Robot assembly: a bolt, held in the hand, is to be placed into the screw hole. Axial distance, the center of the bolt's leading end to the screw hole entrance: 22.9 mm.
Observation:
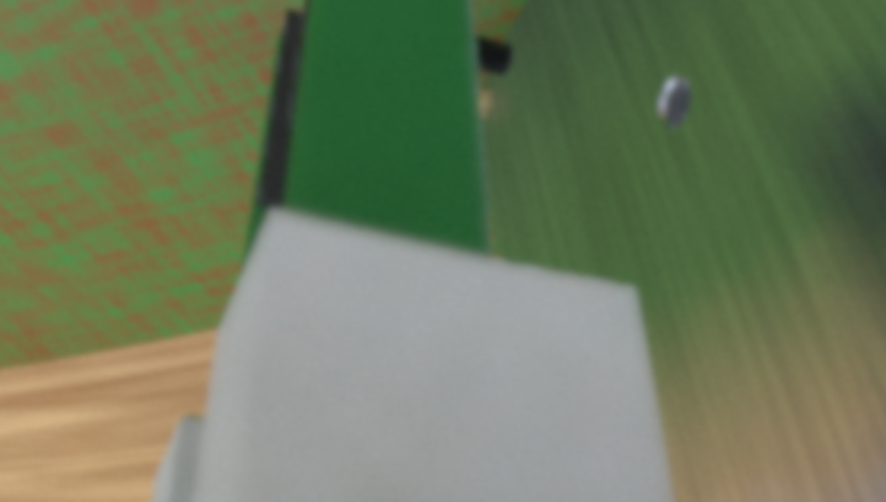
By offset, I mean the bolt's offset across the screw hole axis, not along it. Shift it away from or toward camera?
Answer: Toward
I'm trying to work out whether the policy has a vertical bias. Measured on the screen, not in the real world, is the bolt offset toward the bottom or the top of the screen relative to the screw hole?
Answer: Top
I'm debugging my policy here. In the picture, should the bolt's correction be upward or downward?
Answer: Downward
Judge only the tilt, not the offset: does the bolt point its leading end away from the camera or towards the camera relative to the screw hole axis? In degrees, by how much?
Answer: Unclear from this view: probably between 6° towards and 22° away. I'd look again from closer, or from another side.
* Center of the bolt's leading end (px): [506, 60]
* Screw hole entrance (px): [674, 102]
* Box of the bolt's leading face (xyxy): [498, 43, 514, 77]
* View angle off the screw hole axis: 56°
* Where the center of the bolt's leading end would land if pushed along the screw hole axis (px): [670, 94]
